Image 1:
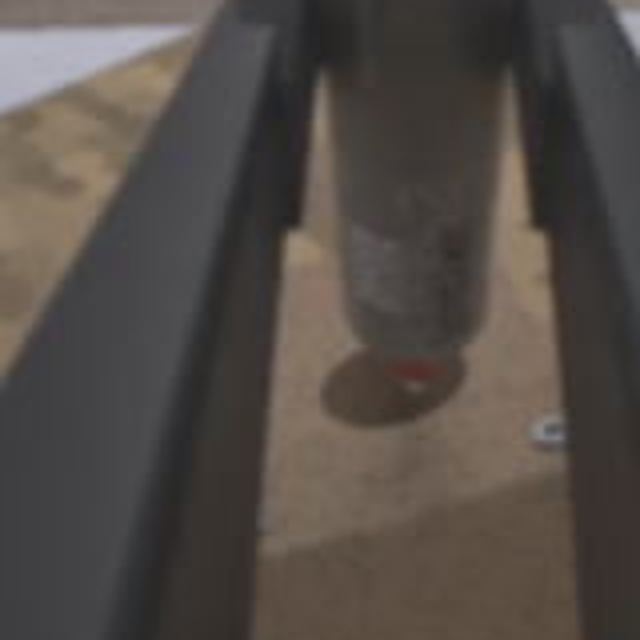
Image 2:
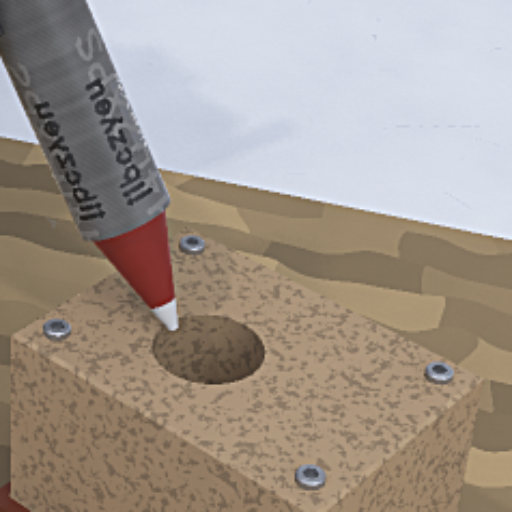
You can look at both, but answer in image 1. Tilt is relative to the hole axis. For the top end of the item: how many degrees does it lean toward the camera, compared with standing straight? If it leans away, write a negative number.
+29°
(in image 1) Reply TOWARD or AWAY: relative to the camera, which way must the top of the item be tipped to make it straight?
AWAY
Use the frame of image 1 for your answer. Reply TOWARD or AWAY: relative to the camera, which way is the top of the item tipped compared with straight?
TOWARD
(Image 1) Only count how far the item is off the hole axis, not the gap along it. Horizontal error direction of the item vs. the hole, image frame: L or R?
R
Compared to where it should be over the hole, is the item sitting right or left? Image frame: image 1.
right
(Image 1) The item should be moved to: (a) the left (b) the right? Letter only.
a
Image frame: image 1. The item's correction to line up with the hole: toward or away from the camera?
Away
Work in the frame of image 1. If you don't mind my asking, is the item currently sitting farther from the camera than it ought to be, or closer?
closer
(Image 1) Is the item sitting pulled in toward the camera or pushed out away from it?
Pulled in toward the camera, 5.8 mm.
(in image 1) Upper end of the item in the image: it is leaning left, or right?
right
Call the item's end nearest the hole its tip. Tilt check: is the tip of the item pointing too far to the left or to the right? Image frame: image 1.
left
